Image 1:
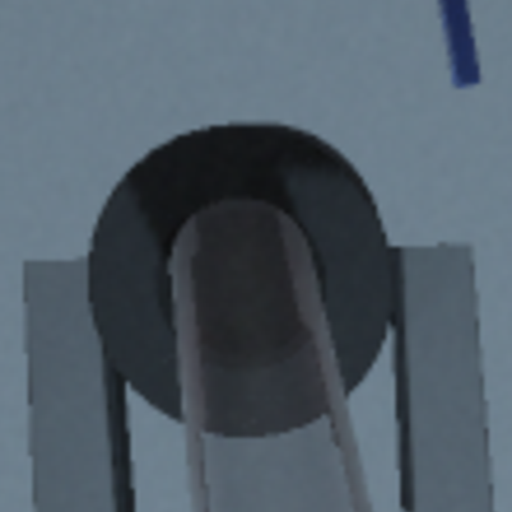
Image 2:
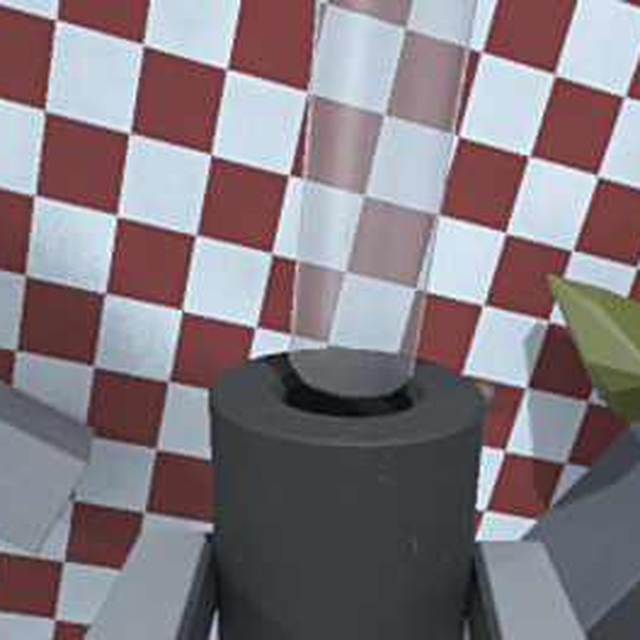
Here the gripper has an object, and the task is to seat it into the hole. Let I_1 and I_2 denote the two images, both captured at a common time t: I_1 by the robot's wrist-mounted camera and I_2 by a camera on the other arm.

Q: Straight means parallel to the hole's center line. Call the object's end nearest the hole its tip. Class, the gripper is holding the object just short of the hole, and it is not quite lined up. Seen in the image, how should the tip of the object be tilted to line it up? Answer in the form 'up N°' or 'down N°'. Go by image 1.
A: down 16°

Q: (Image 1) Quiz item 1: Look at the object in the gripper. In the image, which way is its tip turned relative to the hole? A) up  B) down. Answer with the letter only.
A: A

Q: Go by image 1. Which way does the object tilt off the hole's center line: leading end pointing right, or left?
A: Left

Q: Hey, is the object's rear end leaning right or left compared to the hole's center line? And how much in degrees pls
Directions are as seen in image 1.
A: 5° right

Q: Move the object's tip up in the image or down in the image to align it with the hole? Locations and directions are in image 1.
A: Down
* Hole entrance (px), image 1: [241, 284]
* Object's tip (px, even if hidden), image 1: [241, 263]
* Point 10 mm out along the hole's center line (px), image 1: [236, 292]
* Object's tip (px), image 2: [350, 366]
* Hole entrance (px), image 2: [348, 389]
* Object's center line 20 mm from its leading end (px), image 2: [373, 191]
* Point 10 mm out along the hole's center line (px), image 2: [351, 296]
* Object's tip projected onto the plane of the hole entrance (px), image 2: [350, 383]
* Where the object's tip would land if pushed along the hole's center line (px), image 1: [241, 262]
